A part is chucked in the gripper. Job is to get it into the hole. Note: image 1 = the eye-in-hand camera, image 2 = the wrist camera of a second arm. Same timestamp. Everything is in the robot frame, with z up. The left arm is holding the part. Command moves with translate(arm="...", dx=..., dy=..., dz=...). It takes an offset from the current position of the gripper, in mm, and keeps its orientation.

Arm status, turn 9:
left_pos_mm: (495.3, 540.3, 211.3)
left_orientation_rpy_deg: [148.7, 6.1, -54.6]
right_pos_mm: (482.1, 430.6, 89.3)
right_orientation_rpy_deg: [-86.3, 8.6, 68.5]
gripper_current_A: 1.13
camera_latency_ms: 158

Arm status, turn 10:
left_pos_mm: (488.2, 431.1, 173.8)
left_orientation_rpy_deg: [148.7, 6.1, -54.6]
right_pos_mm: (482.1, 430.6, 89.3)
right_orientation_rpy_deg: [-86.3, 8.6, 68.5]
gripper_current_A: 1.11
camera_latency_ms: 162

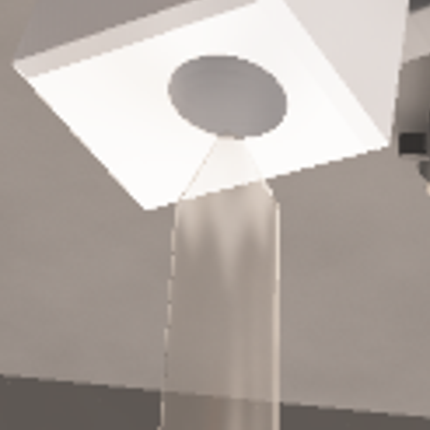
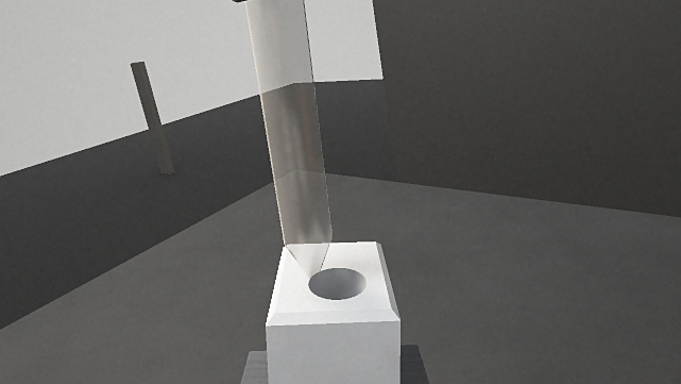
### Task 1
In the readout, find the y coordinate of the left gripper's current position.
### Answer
431.1 mm
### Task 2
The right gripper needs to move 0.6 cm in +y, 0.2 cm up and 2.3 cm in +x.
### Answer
translate(arm="right", dx=23.0, dy=6.0, dz=2.0)
